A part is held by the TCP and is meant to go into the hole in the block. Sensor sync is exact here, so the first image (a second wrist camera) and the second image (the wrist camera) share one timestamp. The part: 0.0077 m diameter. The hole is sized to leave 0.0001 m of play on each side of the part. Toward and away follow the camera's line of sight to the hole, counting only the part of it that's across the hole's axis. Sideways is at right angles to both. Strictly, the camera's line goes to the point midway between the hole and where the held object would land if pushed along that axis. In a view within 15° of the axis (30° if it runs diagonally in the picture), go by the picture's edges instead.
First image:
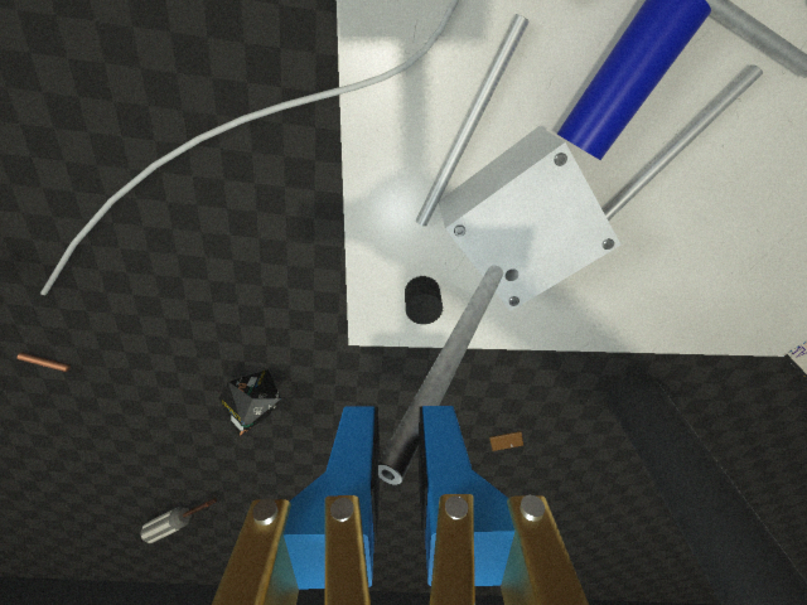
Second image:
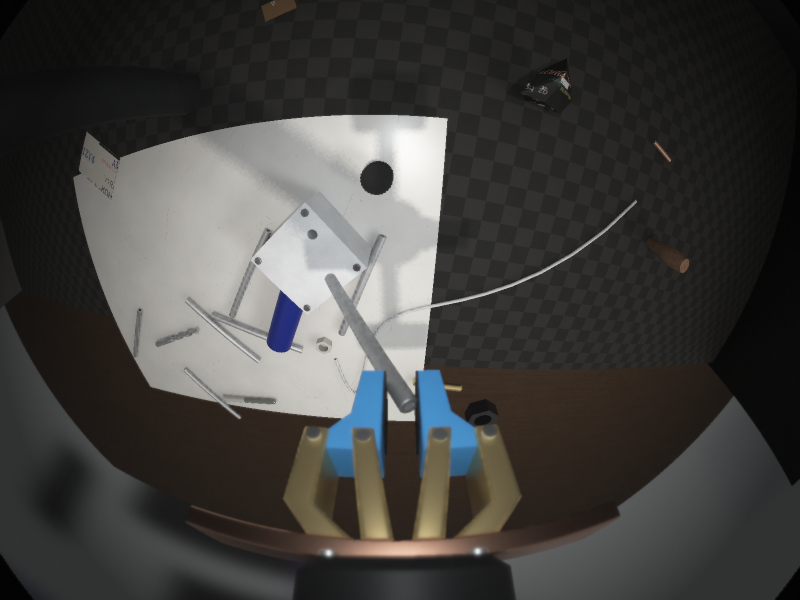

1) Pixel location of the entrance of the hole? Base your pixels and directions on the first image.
(512, 275)
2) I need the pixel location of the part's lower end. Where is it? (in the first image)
(495, 272)
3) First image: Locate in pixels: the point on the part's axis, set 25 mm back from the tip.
(481, 299)
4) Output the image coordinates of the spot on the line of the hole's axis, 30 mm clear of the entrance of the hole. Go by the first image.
(526, 304)
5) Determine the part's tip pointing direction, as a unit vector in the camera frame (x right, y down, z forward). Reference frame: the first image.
[0.41, -0.51, 0.76]
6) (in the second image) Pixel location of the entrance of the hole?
(312, 234)
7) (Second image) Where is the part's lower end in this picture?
(330, 278)
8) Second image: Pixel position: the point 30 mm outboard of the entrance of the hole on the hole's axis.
(300, 249)
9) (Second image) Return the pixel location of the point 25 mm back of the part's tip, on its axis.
(340, 295)
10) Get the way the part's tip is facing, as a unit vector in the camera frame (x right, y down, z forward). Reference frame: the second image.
[-0.44, -0.44, 0.78]
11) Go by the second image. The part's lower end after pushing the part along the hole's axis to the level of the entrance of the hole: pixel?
(339, 258)
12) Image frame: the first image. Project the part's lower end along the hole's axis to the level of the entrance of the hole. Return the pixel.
(482, 242)
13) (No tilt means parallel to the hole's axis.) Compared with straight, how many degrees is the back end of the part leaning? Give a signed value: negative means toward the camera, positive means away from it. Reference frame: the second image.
-16°
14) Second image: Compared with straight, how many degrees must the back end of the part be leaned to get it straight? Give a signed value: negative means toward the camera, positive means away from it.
+16°
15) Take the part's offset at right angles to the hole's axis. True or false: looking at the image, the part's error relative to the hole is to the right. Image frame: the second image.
True
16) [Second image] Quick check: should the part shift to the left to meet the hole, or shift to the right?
It should shift to the left.
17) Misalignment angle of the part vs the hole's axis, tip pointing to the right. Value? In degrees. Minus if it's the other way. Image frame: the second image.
-20
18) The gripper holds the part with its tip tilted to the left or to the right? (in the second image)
The tip is tilted to the left.
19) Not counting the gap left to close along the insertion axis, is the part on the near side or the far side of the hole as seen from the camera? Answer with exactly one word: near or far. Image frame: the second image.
far
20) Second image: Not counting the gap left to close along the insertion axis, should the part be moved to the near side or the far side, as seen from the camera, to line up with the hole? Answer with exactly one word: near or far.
near
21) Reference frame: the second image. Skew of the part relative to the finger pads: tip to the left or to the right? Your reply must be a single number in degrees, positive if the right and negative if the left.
-25
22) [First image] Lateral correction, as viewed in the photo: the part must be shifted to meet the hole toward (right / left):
Right
